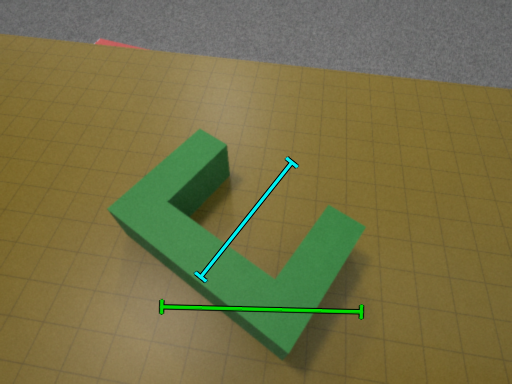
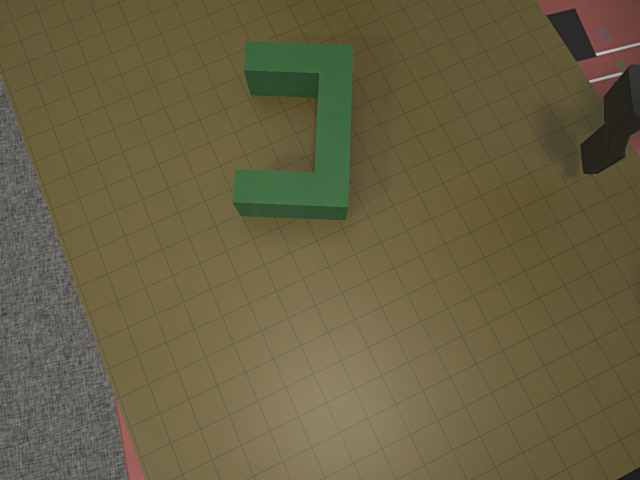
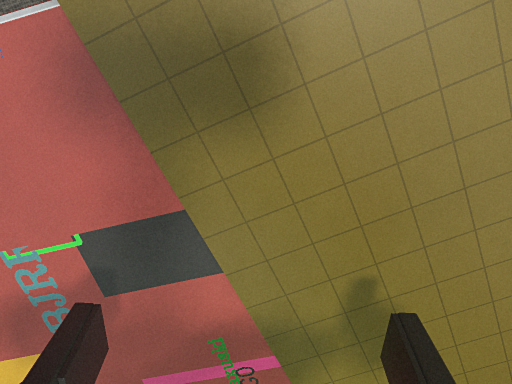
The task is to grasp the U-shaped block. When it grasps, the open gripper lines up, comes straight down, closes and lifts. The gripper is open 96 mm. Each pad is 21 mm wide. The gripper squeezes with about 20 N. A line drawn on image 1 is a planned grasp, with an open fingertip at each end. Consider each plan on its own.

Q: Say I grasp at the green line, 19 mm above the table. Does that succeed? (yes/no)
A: no

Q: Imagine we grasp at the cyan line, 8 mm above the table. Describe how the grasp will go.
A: A finger hits the U-shaped block on the way in.
